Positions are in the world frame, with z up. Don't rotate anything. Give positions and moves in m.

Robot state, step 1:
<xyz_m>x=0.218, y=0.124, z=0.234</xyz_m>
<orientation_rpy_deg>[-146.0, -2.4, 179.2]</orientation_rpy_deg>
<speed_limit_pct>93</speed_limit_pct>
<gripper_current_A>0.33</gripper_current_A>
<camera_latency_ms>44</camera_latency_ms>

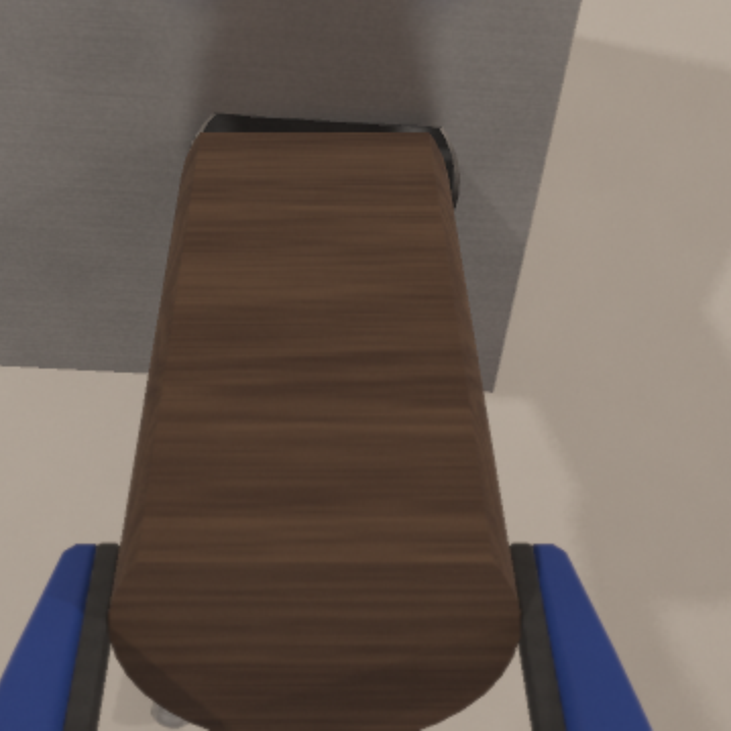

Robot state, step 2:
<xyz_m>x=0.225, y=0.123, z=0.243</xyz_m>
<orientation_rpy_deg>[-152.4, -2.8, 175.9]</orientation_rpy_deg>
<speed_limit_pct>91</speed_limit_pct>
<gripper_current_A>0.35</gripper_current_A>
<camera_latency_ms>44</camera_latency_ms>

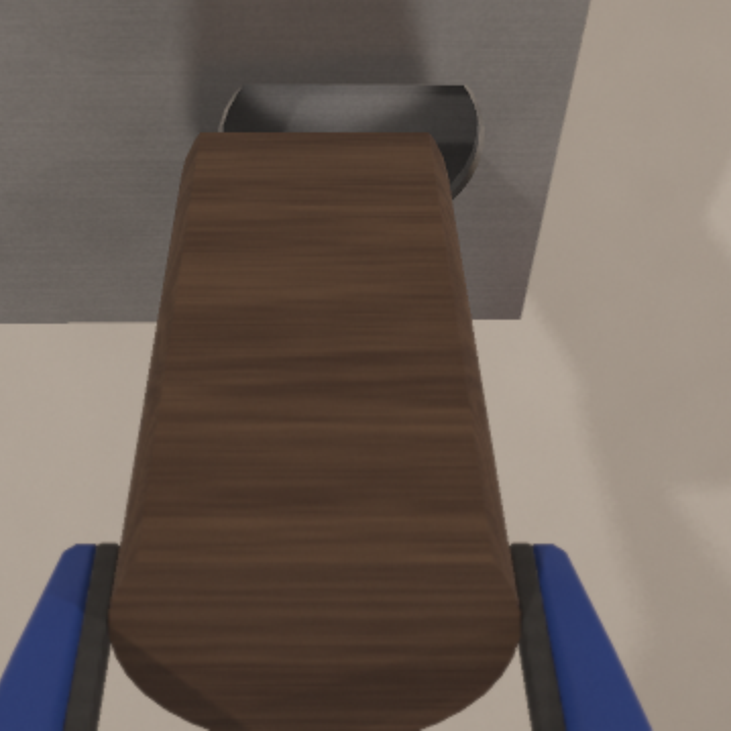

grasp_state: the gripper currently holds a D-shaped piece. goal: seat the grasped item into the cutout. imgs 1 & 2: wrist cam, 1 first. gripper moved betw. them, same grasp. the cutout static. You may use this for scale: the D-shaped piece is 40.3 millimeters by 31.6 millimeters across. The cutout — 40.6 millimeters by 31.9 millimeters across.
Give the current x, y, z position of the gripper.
x=0.225, y=0.123, z=0.243
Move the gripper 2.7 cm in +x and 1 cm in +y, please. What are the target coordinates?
x=0.252, y=0.133, z=0.243
